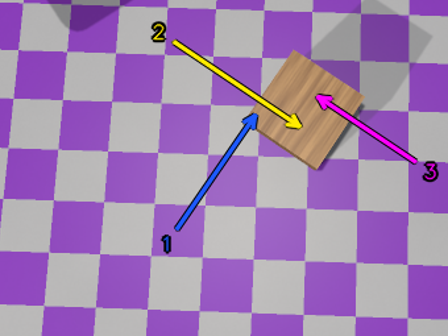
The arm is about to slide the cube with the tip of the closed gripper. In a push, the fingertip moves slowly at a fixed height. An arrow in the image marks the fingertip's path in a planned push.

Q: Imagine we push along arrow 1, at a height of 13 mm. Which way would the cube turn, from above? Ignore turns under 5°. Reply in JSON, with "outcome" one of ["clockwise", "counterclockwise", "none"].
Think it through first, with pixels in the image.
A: The push goes from (177, 228) to (254, 116).
In the image, it goes mostly up.
The center of mass is at (304, 113).
The push's line passes left of the center of mass.
Pushing up, left of the center of mass, turns it clockwise.
Answer: {"outcome": "clockwise"}
